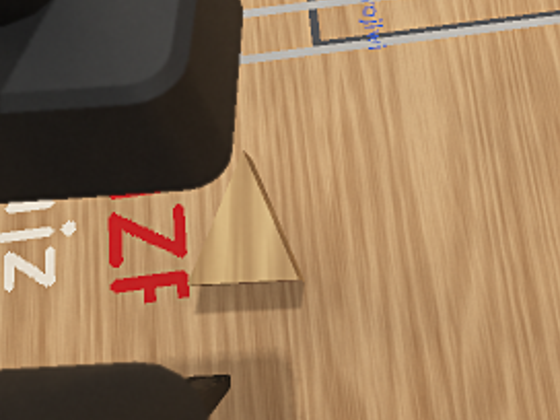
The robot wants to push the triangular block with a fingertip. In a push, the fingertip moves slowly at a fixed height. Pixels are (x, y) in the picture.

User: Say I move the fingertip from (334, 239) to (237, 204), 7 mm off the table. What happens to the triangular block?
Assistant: It slides, and turns counterclockwise by about 35° (seen from above).
